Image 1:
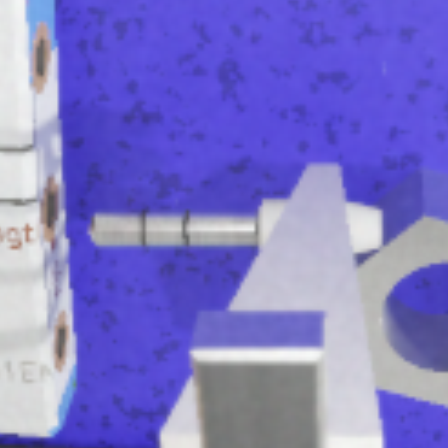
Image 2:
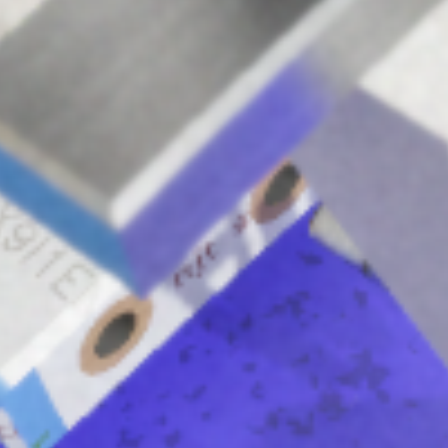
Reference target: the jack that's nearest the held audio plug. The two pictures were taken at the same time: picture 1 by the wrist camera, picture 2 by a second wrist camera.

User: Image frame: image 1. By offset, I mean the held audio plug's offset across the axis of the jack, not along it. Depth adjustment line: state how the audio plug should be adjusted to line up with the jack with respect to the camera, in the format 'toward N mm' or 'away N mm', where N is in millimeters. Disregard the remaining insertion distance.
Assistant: away 2 mm
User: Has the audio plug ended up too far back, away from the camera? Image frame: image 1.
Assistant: No
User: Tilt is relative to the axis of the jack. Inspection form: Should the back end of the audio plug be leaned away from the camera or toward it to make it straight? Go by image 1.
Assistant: The back end should be leaned 2° away from the camera.
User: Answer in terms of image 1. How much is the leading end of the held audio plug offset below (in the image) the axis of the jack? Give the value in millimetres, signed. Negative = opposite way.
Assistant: 3
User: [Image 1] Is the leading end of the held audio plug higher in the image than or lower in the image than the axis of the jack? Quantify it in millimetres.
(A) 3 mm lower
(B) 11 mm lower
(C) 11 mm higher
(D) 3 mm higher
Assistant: A
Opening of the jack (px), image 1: (50, 208)
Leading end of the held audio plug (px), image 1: (92, 228)
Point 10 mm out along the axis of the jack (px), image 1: (104, 211)
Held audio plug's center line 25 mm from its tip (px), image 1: (234, 228)
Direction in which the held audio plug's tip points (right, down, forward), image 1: [-1.00, 0.00, 0.00]
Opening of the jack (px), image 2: (283, 183)
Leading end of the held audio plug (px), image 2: (321, 214)
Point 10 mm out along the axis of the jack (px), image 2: (341, 227)
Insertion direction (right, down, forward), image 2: [-0.75, -0.62, 0.24]
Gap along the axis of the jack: 8 mm
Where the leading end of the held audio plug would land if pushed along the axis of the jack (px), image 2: (271, 176)
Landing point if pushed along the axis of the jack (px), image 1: (46, 225)
